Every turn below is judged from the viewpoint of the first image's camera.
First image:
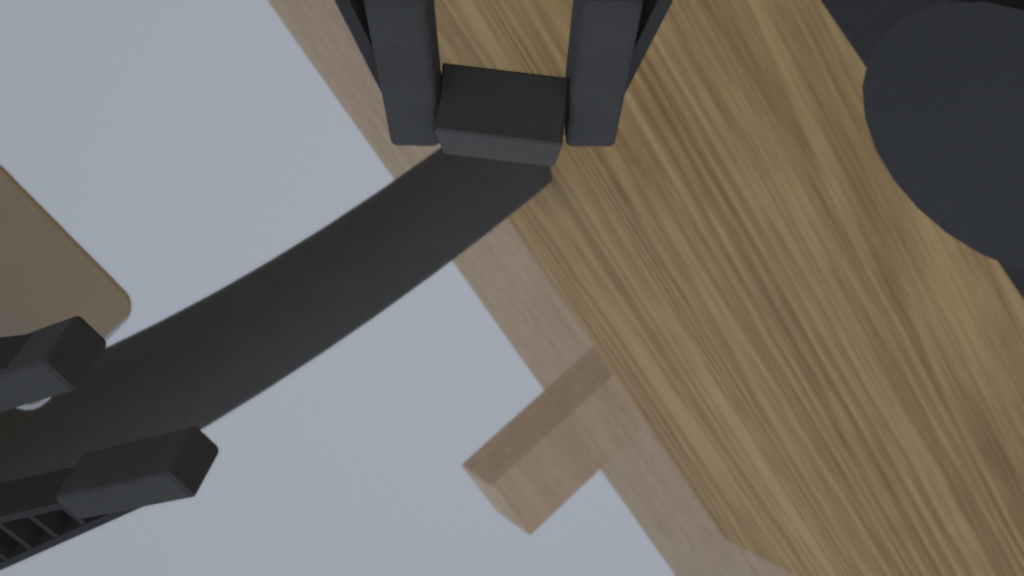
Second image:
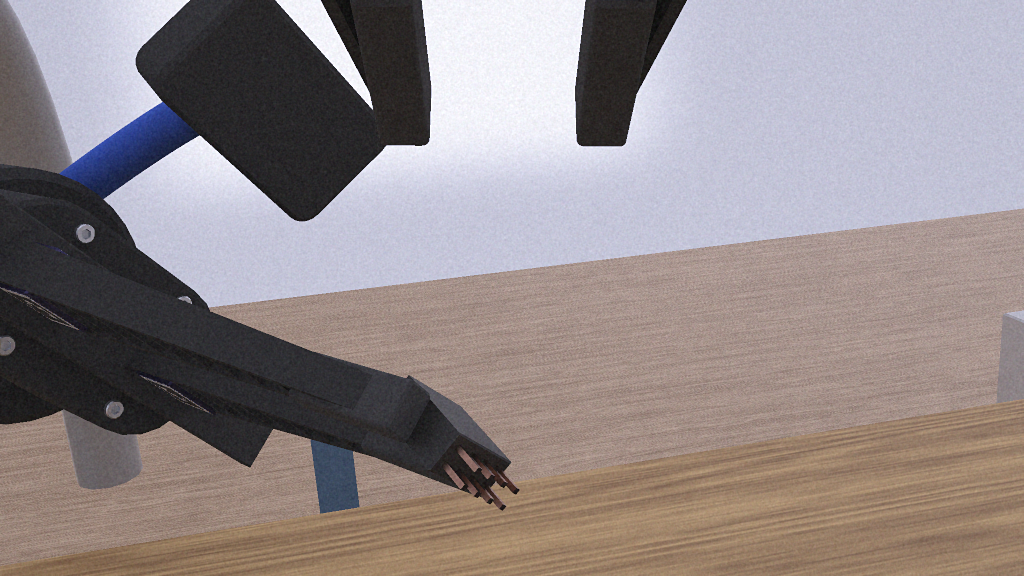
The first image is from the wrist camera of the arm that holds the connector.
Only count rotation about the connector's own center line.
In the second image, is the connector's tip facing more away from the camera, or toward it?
toward
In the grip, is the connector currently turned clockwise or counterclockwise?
clockwise
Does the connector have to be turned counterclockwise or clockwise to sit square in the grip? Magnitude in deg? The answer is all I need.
counterclockwise, 6.6°
